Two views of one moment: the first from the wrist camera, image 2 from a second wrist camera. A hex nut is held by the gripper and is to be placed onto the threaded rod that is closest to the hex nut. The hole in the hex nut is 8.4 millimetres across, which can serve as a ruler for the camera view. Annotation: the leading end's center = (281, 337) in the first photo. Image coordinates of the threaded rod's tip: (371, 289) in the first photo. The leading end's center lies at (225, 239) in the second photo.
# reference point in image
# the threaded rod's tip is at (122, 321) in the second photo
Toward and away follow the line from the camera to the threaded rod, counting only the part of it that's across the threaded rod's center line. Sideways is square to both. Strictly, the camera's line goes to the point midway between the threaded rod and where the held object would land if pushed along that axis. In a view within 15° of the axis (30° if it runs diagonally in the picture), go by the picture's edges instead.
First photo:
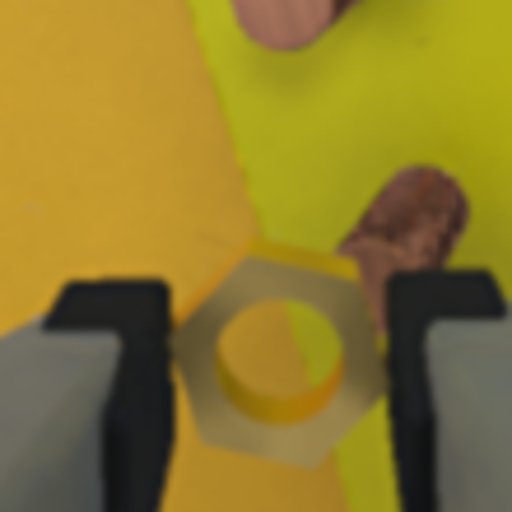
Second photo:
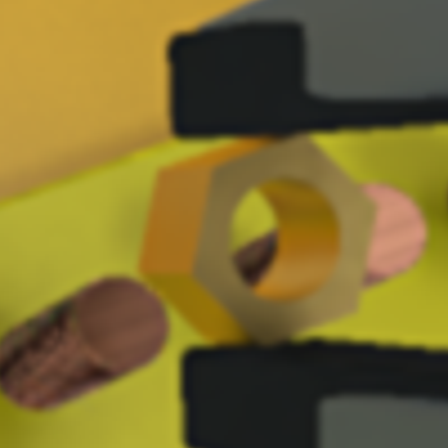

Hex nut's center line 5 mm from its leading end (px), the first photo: (280, 355)
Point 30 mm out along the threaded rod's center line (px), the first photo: (256, 463)
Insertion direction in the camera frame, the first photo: [0.26, -0.24, 0.94]
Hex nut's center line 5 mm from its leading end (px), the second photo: (269, 239)
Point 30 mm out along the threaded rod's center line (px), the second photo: (311, 221)
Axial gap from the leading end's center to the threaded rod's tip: 14.8 mm
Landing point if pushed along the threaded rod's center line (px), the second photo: (140, 286)
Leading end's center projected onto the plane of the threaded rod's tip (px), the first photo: (335, 263)
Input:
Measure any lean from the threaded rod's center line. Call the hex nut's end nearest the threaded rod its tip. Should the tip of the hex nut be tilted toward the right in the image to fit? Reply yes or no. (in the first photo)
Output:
yes
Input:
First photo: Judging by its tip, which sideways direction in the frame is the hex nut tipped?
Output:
Left
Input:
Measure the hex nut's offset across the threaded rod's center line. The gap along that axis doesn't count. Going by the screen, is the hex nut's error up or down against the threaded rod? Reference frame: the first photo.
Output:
The error is up on the screen.
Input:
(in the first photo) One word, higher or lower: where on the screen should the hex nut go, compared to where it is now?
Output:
lower
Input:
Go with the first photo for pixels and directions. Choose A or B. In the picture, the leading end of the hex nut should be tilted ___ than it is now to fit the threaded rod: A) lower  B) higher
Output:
B
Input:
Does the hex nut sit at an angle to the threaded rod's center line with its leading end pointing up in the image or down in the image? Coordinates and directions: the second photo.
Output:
Up
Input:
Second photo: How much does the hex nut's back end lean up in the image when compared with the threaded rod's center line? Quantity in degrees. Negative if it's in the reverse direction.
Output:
-17
